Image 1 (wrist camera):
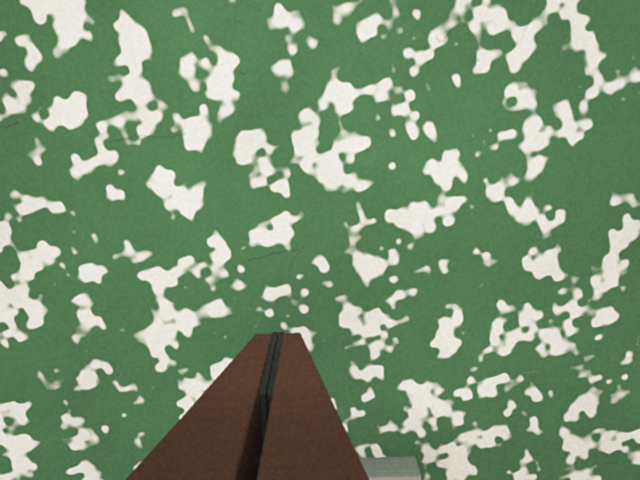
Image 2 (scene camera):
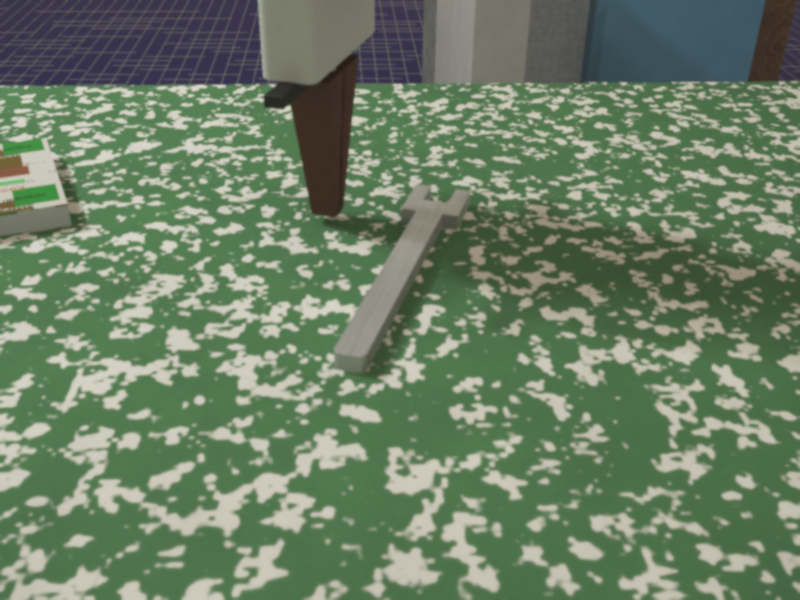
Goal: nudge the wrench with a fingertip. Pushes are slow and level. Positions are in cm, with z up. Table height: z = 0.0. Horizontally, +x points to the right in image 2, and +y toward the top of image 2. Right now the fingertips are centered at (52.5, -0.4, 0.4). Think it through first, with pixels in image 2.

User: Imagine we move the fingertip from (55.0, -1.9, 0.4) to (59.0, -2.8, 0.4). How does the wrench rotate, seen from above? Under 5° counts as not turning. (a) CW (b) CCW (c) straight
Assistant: Center of mass: (407, 258)
Path: (373, 225) to (452, 234)
Looking along the push, its line passes 2.9 cm left of the center of mass.
Pushing on the left turns it clockwise.
Answer: a
